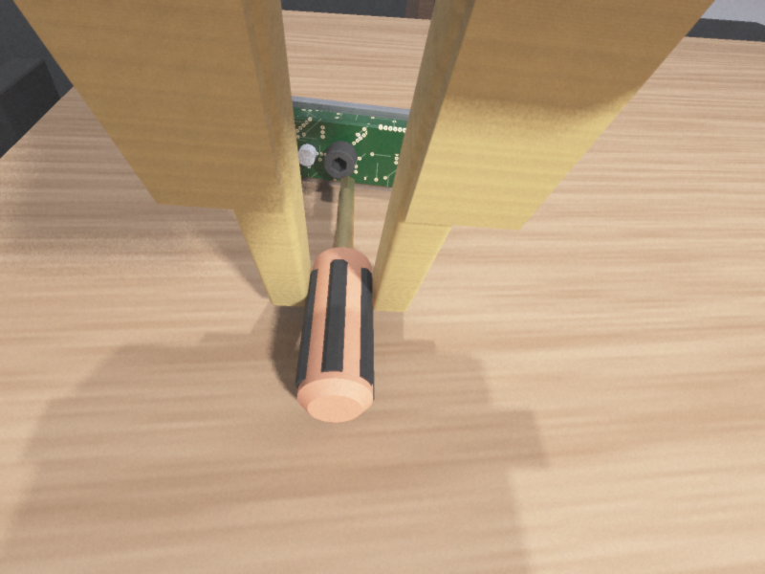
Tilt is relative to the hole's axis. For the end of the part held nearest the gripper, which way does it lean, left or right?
right

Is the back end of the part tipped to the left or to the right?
right

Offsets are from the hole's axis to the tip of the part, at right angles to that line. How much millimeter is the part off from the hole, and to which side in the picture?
5.4 mm to the right

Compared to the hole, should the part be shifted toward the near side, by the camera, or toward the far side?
Toward the near side, 5.1 mm.

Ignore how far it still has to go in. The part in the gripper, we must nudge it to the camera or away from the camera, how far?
To the camera, 5.1 mm.

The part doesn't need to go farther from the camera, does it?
No, it doesn't.
